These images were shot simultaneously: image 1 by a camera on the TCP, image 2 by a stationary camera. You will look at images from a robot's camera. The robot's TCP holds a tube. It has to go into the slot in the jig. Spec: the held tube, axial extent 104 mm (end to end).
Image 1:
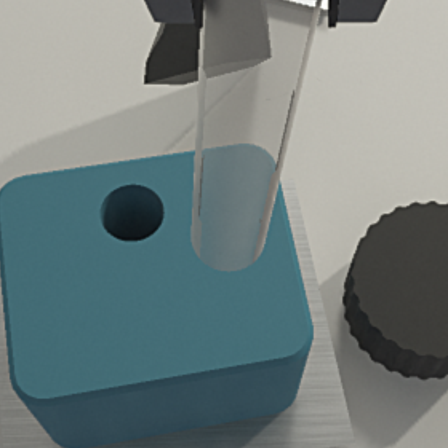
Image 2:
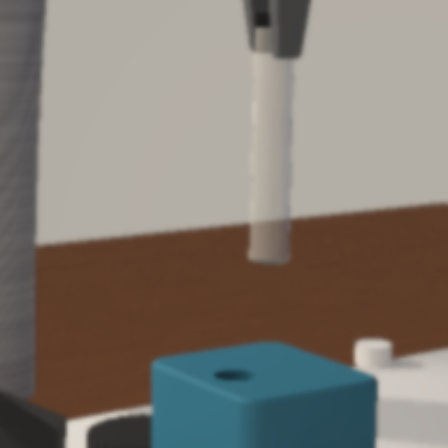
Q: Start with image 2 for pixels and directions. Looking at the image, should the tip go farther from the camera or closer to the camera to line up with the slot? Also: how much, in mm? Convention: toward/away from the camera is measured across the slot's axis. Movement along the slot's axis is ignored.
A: Closer, 37.0 mm

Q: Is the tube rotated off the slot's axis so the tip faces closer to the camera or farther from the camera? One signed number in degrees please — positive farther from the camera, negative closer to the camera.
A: -3

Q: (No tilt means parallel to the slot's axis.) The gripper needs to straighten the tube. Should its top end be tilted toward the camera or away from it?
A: toward

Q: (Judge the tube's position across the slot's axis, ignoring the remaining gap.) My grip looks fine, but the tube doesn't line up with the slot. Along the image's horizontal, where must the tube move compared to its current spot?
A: To the left of it.

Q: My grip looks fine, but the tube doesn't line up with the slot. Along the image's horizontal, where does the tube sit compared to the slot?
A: To the right of it.

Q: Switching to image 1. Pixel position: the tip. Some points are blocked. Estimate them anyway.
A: (227, 238)

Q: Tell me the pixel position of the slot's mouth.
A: (132, 212)

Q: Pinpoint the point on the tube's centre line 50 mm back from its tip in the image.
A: (242, 136)

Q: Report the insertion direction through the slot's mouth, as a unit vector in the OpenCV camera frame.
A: [-0.04, 0.39, 0.92]

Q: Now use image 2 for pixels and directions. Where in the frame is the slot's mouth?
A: (235, 375)

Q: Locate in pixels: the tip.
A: (269, 261)

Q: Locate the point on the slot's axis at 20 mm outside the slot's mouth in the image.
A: (235, 330)

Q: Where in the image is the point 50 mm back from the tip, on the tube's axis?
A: (272, 150)

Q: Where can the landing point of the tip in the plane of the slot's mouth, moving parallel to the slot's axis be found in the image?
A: (267, 354)

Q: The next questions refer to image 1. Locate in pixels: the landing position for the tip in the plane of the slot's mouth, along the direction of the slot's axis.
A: (226, 302)
